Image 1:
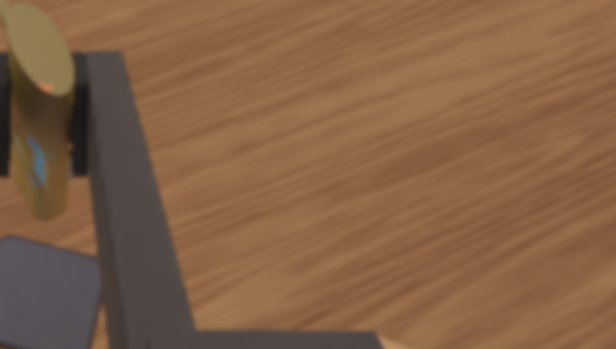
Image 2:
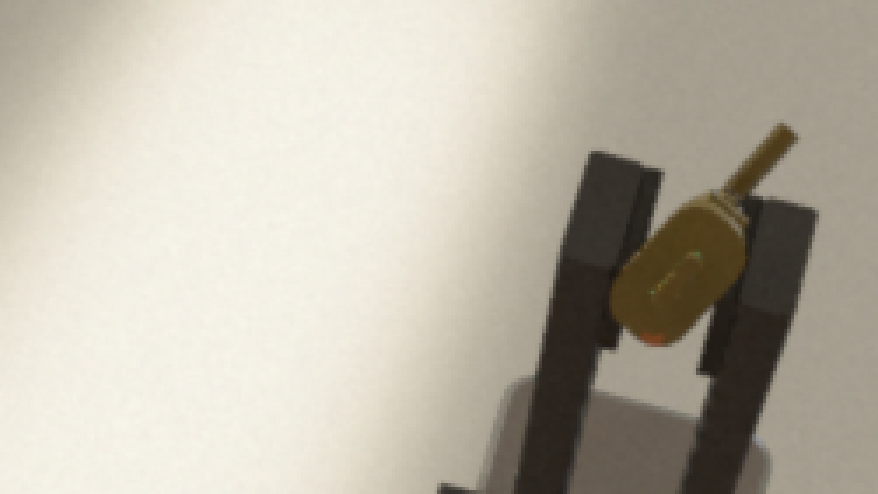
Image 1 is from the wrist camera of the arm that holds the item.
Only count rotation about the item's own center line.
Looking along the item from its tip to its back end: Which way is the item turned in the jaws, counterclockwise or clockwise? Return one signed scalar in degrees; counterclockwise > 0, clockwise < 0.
-27

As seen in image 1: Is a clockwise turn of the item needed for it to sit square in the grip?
yes
